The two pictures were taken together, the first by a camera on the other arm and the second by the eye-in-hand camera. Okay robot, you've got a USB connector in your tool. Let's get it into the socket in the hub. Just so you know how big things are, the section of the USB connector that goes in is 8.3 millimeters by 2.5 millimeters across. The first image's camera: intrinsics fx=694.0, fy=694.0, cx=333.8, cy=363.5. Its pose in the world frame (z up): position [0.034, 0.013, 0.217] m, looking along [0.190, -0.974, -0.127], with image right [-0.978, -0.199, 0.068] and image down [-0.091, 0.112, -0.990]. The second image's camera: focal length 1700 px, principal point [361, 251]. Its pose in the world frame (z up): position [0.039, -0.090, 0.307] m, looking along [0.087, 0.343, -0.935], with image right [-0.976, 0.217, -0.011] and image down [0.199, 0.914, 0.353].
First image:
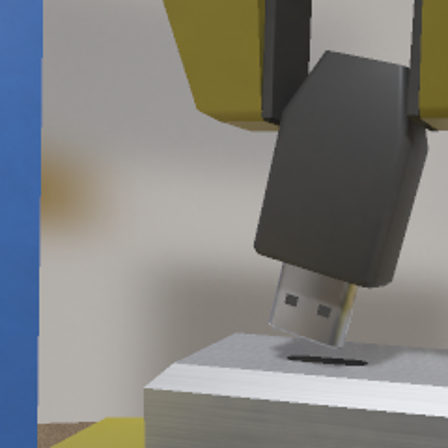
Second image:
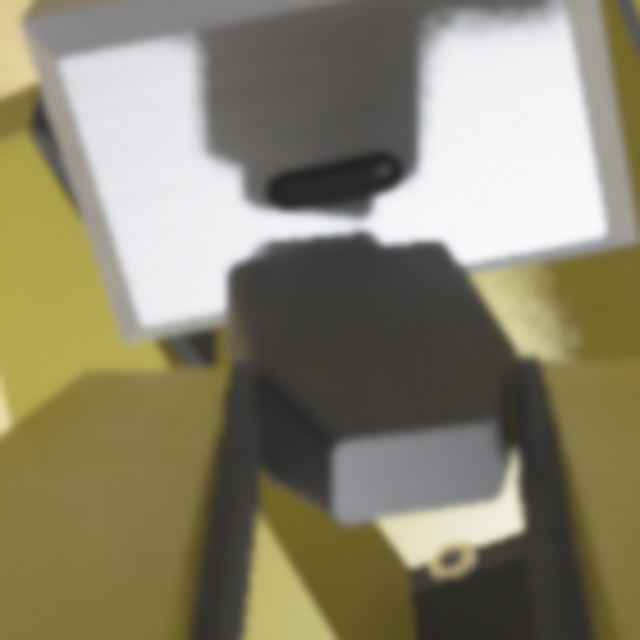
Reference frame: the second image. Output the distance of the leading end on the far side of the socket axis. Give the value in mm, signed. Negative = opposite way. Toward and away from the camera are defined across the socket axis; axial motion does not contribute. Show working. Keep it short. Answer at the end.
The second image: leading end at [316, 250], socket at [334, 183]
The first image: leading end at [305, 336], socket at [327, 360]
Let g be the gap along the axis, d the offset away from the second image's camera, and s the offset to the right in the second image
s ≈ -1.0 mm
In the second image it looks 4.1 mm out along the axis: 0.41 g + 0.91 d + 0.01 s = 4.1
In the first image it looks 2.4 mm out along the axis: 0.98 g - 0.19 d - 0.1 s = 2.4
Solving: g = 3.0 mm, d = 3.2 mm
Answer: 3.2
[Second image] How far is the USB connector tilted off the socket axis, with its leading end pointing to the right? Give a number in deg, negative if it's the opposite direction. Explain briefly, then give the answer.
Leading end at [316, 250]
20 mm back along its center line: [390, 408]
If it were straight, that would be at [307, 428]
The difference has a component of 82.0 px to the right
At about 20.02 px/mm, that's 82.0 / 20.02 = 4.1 mm
Its rear end leans asin(4.1 / 20) = 12° that way, so its leading end points to the left
Answer: -12
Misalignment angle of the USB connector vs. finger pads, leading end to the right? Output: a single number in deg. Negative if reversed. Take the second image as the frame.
-12
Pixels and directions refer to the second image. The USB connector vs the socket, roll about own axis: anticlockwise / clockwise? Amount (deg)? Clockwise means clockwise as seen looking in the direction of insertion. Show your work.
Across its leading end, its midline runs from [249, 258] to [382, 243]
Matched to the socket, that would run from [251, 270] to [380, 231]
So it's rolled about 11° clockwise
Answer: Clockwise, 11°
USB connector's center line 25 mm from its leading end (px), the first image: [368, 79]
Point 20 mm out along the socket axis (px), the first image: [334, 163]
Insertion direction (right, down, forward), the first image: [-0.04, 0.97, 0.22]
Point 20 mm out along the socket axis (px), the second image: [329, 344]
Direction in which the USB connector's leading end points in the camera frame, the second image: [-0.21, -0.39, 0.90]
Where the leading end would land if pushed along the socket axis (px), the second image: [317, 229]
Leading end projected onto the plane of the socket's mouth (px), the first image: [304, 364]
